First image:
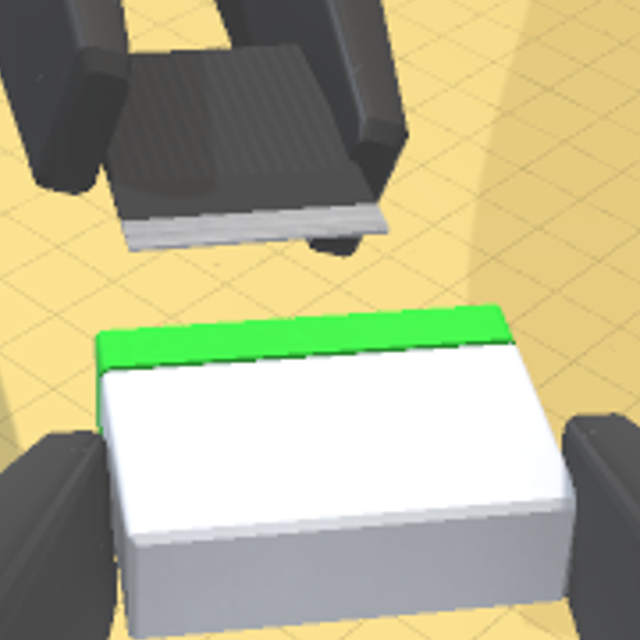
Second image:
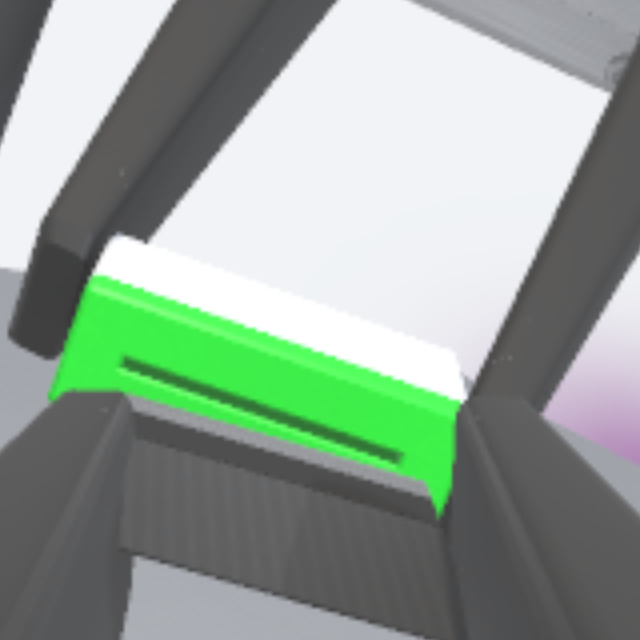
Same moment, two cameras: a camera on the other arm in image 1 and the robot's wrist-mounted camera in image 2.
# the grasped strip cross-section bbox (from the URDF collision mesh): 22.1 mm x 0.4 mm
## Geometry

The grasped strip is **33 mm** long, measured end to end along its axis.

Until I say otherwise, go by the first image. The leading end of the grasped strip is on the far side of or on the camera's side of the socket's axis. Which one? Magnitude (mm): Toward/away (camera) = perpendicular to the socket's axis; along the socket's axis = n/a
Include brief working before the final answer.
The first image: leading end at (261, 240), socket at (298, 365)
The second image: leading end at (276, 440), socket at (261, 412)
Let g be the gap along the axis, d the offset away from the first image's camera, and s the offset to the right in the first image
s ≈ -0.2 mm
In the first image it looks 10.8 mm out along the axis: 0.63 g - 0.78 d = 10.8
In the second image it looks 1.9 mm out along the axis: 0.24 g + 0.84 d - 0.48 s = 1.9
Solving: g = 14.6 mm, d = -2.0 mm
Final answer: camera's side, 2.0 mm
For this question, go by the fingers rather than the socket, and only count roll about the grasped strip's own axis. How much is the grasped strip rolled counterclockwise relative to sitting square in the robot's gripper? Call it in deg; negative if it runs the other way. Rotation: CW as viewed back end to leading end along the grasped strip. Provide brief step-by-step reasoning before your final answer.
Across its leading end, its midline runs from (135, 249) to (383, 231)
Square in the fingers, that would run from (141, 217) to (375, 262)
So it's rolled about 17° clockwise
Final answer: -17
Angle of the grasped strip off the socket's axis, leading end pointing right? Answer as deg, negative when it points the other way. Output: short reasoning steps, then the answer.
Leading end at (261, 240)
30 mm back along its center line: (191, 65)
If it were straight, that would be at (212, 62)
The difference has a component of 21.2 px left
At about 10.68 px/mm, that's 21.2 / 10.68 = 2.0 mm
Its back end leans asin(2.0 / 30) = 4° that way, so its leading end points right
Final answer: +4
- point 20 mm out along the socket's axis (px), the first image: (259, 224)
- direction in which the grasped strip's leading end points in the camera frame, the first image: [0.24, 0.62, -0.75]
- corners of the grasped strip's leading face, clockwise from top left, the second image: (134, 394), (418, 479), (417, 485), (132, 400)
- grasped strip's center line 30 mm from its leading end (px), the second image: (302, 586)
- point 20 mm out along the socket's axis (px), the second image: (256, 484)
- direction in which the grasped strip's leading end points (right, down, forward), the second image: [-0.04, -0.27, 0.96]
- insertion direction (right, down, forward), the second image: [0.02, -0.24, 0.97]
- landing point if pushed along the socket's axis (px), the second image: (278, 391)
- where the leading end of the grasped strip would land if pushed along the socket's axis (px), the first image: (290, 345)
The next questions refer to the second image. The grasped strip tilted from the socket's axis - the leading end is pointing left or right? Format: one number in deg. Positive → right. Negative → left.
-4
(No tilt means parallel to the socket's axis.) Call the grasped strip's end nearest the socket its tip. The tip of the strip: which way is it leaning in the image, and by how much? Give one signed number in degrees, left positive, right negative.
4°
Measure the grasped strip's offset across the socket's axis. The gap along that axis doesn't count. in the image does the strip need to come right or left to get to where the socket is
left
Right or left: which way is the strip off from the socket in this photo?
It's off to the right.
